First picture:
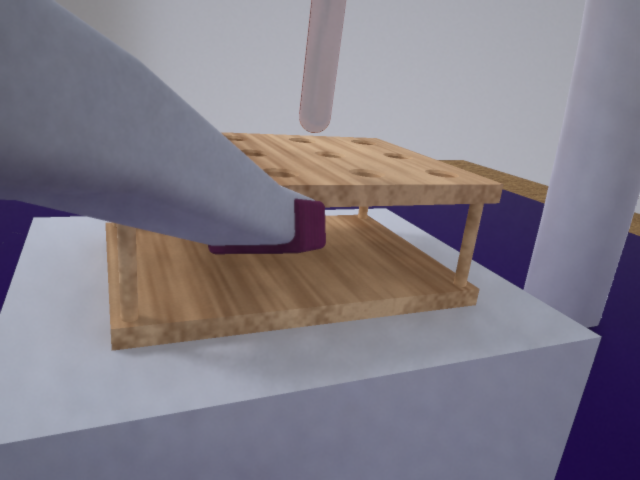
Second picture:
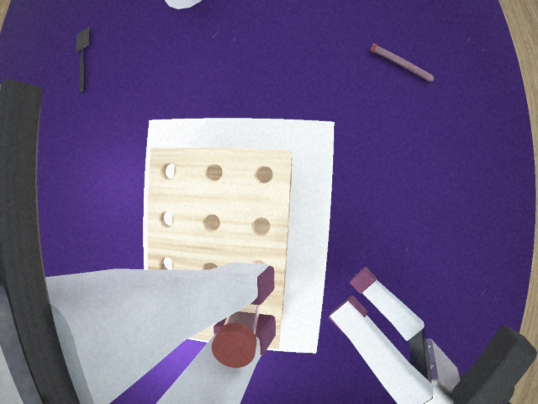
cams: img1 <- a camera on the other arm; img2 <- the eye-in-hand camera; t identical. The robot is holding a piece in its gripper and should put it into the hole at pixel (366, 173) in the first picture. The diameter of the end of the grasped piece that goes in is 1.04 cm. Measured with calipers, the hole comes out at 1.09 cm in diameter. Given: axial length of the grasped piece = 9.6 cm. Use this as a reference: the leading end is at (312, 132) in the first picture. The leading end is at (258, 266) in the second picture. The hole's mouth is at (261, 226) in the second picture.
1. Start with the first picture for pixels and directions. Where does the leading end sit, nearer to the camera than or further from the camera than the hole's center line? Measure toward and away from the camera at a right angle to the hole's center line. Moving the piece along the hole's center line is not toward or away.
nearer
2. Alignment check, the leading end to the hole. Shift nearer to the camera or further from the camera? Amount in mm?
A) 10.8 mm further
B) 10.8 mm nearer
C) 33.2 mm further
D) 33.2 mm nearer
A
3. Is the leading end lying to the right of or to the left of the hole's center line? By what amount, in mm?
19.8 mm left
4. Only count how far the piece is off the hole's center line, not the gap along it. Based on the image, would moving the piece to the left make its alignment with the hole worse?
Yes
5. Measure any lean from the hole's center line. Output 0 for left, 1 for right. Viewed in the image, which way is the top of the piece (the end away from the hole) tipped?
1
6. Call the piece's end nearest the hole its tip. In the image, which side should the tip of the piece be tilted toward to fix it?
Right
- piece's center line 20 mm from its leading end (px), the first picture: (320, 68)
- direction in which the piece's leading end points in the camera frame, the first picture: [-0.13, 0.91, 0.38]
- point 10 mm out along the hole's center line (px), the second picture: (259, 228)
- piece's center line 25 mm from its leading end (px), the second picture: (254, 278)
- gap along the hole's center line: 13.7 mm
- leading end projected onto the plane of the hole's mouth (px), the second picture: (261, 261)
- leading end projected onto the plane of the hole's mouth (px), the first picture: (309, 173)
